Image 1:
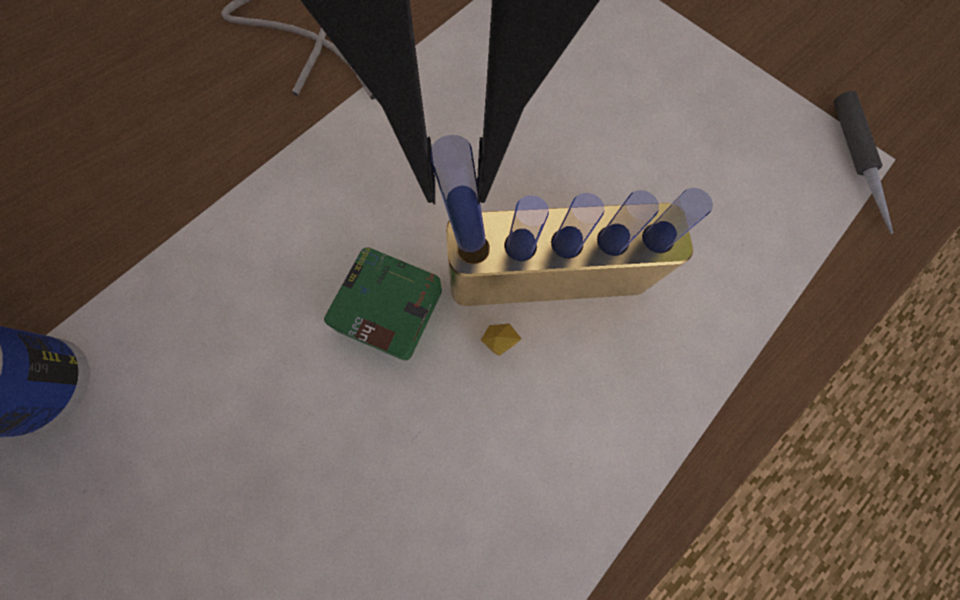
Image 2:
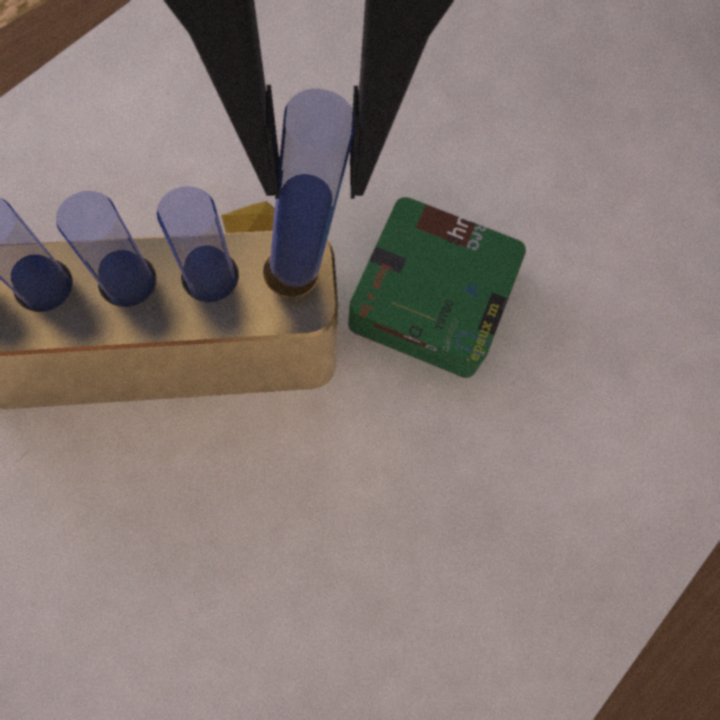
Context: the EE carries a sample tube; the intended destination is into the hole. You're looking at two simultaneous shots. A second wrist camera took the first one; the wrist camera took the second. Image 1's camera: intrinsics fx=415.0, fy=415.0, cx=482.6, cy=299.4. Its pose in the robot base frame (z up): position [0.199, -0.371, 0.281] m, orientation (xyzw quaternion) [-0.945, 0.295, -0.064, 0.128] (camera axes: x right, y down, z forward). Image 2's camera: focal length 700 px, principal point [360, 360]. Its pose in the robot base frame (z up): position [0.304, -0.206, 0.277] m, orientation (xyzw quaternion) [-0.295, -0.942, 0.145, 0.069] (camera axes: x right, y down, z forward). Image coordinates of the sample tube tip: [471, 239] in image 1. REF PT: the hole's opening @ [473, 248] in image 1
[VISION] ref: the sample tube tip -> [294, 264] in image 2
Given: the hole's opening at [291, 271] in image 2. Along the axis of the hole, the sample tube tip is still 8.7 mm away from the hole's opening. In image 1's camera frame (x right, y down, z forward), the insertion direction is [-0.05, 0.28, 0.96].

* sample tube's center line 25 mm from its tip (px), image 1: [465, 217]
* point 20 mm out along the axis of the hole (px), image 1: [474, 233]
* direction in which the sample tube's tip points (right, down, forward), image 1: [0.07, 0.29, 0.95]
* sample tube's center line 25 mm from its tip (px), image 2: [301, 227]
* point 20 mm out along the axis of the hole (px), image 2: [288, 243]
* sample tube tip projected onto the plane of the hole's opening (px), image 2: [296, 276]
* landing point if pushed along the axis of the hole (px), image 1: [470, 245]
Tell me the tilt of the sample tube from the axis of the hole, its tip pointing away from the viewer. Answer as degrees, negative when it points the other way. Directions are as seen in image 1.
-0.4
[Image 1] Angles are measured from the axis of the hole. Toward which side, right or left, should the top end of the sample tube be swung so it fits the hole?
right
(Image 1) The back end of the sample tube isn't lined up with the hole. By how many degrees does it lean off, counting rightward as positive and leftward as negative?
-6.8°
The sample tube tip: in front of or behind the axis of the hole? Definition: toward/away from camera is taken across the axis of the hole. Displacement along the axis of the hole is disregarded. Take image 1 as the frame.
behind
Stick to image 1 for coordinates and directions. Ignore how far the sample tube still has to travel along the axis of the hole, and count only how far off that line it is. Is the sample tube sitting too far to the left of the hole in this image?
Yes
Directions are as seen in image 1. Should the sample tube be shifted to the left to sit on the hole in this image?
No
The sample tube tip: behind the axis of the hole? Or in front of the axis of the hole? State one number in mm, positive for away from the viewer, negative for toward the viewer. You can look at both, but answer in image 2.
-1.8
